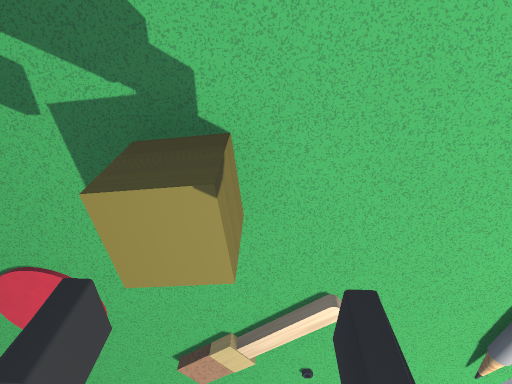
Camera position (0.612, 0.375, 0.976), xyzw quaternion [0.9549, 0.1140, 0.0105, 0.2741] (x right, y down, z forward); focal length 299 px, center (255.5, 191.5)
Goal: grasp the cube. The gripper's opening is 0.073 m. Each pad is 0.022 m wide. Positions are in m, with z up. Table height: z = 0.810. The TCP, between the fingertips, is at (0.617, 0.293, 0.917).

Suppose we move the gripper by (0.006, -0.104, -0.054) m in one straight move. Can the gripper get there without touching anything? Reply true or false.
true
